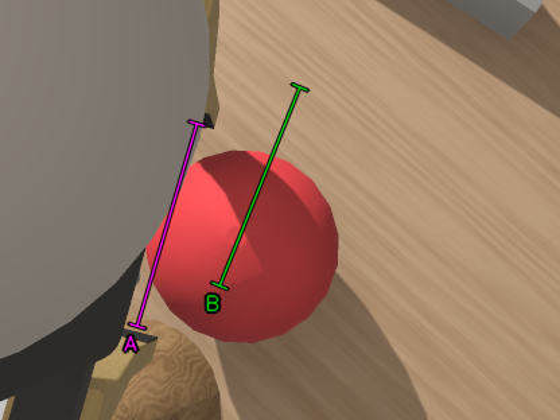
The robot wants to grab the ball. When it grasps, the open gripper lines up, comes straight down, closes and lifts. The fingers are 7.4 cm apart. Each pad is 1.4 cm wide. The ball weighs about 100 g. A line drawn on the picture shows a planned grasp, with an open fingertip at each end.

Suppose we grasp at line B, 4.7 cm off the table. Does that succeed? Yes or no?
No
